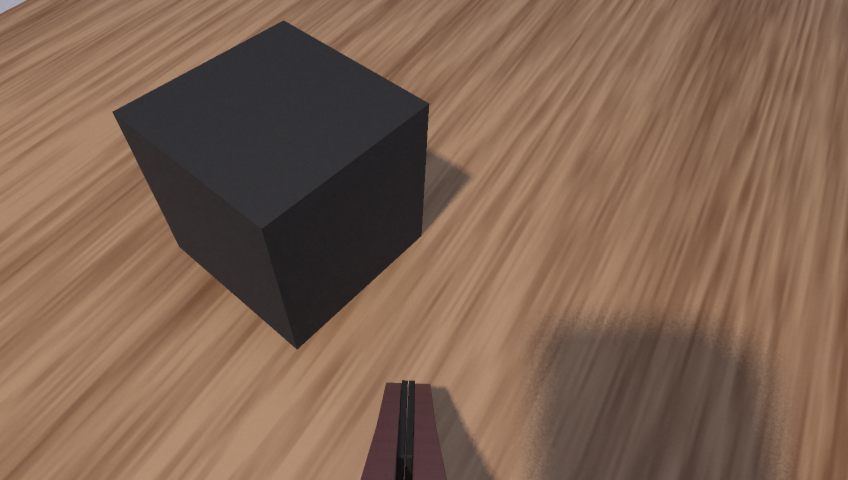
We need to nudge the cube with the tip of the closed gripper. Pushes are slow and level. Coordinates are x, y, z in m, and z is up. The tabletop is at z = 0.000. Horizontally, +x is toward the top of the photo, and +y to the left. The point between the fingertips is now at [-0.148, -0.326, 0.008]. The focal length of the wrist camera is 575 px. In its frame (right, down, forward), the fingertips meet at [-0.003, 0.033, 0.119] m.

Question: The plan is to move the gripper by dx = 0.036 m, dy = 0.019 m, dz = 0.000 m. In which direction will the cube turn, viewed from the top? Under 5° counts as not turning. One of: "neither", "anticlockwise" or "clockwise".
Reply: neither
